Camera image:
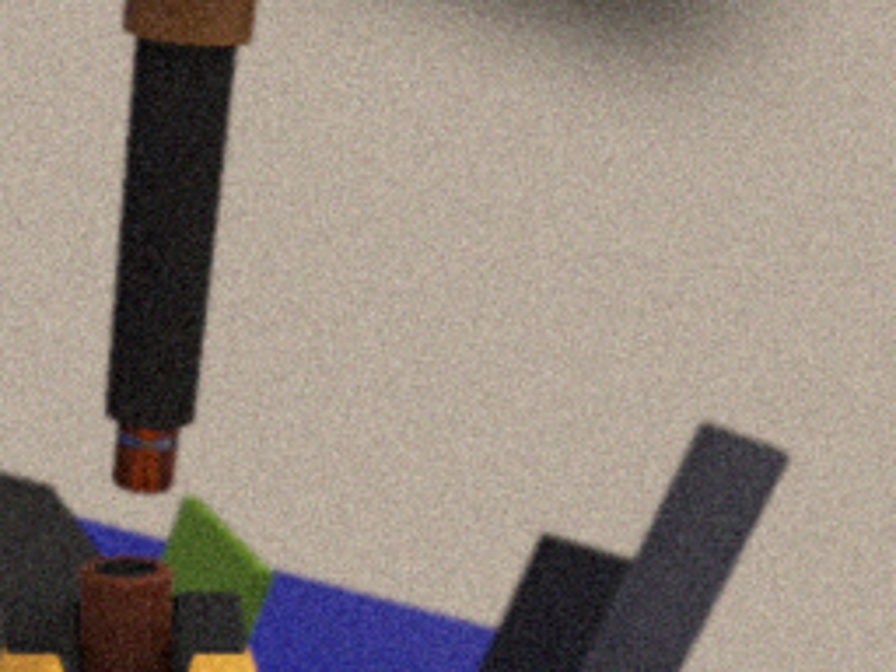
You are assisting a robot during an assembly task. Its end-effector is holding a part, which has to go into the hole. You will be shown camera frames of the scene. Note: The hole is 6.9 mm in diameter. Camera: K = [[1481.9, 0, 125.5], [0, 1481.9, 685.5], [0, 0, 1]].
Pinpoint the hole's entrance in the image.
(126, 567)
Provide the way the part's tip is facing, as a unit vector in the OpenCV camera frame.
[-0.09, 0.87, 0.49]
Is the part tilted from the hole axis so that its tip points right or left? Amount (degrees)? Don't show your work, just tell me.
left, 5°
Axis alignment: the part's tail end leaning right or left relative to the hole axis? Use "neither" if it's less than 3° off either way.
right
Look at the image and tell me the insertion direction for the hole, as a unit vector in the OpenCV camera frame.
[0.00, 0.93, 0.37]
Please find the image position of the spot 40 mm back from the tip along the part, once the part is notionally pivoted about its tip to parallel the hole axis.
(144, 70)
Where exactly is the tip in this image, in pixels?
(142, 483)
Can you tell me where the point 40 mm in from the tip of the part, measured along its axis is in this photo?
(183, 75)
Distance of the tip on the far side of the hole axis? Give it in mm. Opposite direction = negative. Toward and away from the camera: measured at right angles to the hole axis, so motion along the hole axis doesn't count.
+2.9
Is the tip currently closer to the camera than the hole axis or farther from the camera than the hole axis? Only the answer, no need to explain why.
farther
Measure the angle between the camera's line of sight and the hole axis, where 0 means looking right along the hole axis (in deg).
73°
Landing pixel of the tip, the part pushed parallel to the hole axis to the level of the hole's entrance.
(142, 559)
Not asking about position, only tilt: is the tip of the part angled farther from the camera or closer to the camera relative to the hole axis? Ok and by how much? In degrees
farther, 8°
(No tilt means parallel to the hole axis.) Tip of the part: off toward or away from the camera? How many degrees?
Away, 8°
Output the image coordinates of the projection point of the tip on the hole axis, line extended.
(126, 489)
